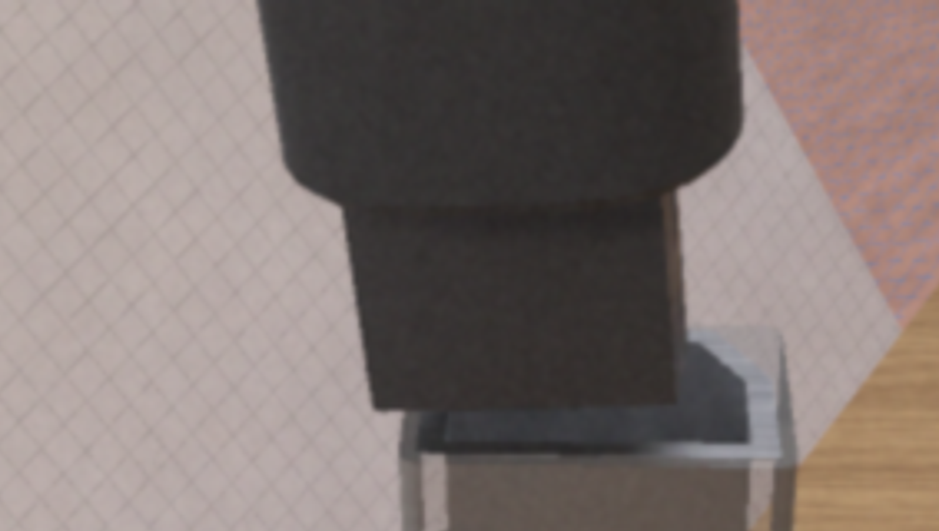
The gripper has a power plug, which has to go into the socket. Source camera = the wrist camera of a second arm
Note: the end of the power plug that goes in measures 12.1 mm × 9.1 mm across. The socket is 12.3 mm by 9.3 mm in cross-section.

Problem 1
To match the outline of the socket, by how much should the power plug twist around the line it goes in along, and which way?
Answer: Anticlockwise, 6°.
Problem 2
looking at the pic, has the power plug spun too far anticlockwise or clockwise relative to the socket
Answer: clockwise
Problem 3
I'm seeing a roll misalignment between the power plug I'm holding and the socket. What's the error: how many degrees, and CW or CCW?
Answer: 6° CW
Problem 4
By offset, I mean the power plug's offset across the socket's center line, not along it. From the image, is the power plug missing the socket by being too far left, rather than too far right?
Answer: Yes
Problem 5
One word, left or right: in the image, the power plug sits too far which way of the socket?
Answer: left
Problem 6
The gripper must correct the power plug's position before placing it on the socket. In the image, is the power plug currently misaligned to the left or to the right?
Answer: To the left
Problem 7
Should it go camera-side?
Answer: No.
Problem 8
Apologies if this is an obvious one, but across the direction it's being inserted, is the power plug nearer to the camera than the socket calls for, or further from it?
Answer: nearer
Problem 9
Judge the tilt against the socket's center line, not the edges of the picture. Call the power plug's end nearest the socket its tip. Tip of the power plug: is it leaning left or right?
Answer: Right.
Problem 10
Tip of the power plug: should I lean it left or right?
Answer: Left.
